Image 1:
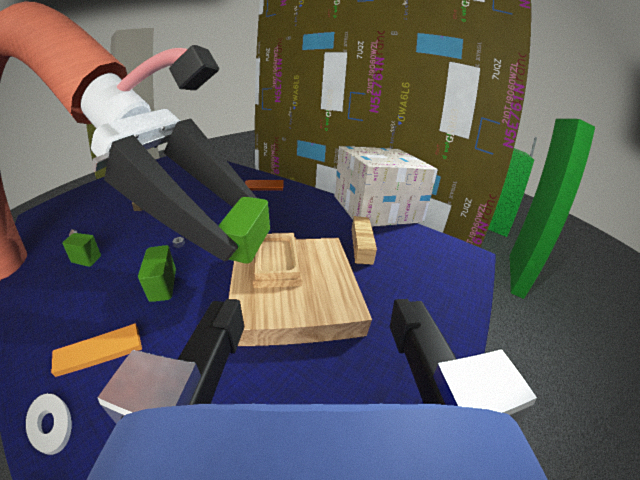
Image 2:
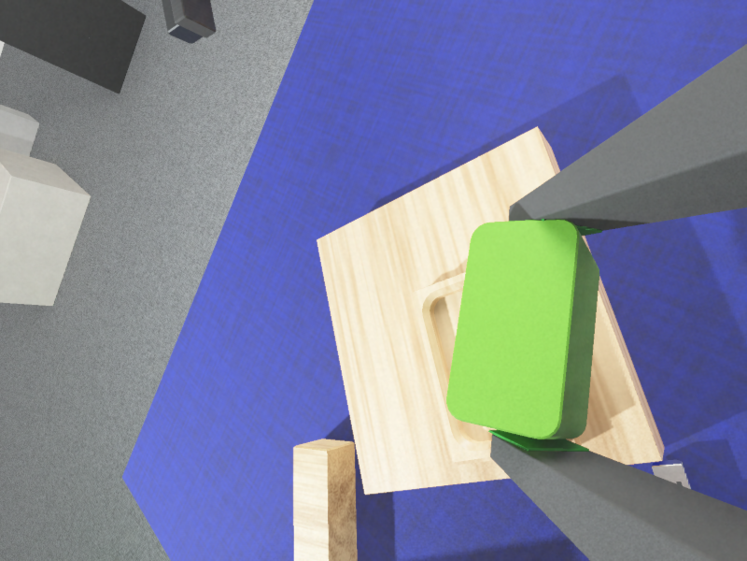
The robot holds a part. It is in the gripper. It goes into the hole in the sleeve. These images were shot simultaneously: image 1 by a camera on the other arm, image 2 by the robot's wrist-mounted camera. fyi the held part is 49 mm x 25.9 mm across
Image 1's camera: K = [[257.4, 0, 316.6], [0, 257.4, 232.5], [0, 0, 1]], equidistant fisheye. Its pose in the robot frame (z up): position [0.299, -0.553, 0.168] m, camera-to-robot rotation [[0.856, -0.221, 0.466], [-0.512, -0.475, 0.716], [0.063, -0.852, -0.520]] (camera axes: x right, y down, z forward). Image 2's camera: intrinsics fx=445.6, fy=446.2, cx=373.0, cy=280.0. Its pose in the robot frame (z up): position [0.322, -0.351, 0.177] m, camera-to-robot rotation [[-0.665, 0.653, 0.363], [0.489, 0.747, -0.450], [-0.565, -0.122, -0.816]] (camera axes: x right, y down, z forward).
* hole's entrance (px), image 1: [276, 251]
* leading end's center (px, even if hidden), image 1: [247, 241]
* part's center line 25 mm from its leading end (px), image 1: [243, 218]
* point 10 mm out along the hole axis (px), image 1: [275, 241]
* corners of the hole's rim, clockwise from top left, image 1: [261, 236], [289, 235], [294, 268], [260, 270]
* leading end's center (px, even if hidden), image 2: [543, 341]
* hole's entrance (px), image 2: [478, 360]
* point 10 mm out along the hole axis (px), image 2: [466, 361]
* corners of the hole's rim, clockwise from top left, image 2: [423, 300], [495, 274], [543, 433], [460, 446]
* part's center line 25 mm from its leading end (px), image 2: [515, 323]
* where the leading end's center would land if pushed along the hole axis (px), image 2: [552, 341]
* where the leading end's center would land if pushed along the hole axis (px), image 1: [248, 251]

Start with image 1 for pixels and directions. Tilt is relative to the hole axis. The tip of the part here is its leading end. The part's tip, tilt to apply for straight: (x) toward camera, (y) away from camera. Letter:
x

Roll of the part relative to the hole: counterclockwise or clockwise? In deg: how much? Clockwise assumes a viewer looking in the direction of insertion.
clockwise, 22°

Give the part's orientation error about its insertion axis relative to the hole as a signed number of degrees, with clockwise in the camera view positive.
22°

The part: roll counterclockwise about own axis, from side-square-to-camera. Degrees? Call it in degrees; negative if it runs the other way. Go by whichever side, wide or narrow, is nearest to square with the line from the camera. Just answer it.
-31

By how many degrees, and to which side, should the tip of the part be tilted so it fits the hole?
3° to the left

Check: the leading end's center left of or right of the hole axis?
left
